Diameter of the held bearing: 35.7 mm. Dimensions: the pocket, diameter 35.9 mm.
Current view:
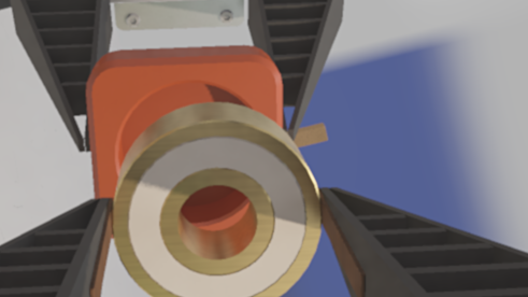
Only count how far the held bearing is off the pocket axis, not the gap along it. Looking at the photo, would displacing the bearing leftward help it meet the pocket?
Yes
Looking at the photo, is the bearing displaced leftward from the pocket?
No
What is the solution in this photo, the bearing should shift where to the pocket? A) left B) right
A
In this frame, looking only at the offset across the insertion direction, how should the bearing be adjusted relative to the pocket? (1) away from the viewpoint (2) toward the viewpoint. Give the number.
1
